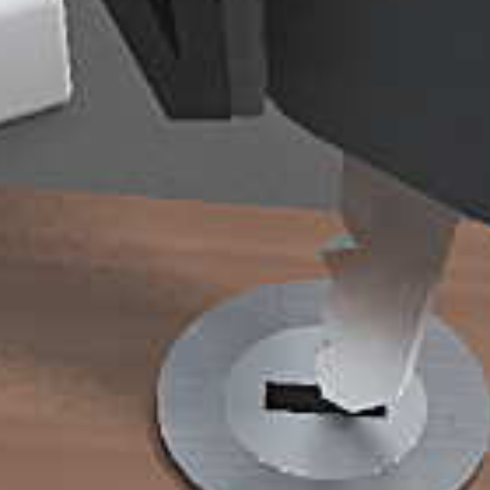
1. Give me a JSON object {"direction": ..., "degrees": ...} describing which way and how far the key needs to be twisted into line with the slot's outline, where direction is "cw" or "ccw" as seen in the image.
{"direction": "ccw", "degrees": 27}
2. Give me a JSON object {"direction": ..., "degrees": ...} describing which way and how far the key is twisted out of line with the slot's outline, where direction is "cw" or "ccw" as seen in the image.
{"direction": "cw", "degrees": 27}
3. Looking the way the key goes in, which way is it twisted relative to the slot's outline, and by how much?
Clockwise, 27°
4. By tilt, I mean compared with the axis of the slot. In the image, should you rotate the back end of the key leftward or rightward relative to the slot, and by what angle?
Leftward, 7°
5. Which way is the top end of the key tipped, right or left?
It's tipped right.
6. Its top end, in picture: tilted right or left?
right
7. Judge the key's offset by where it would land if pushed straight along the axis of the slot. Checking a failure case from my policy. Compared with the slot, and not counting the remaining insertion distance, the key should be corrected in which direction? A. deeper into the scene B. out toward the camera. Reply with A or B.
A
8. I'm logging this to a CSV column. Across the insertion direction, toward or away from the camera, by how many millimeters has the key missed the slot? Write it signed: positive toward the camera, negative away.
1
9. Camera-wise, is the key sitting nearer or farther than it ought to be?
nearer
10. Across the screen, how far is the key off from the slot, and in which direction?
1 mm to the right
